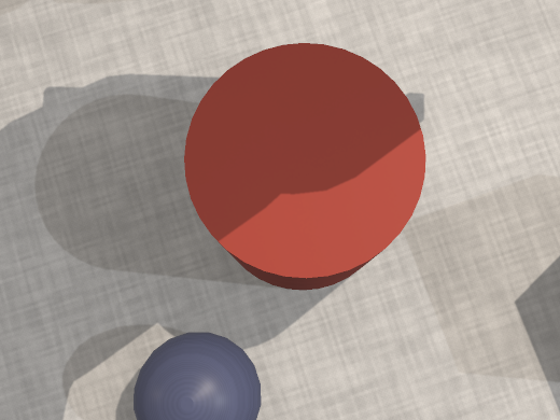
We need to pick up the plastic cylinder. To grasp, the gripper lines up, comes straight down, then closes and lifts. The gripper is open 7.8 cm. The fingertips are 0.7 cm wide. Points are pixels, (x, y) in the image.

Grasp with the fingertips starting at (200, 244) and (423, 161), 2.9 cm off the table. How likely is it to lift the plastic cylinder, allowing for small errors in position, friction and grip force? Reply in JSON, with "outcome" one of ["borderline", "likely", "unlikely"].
{"outcome": "likely"}
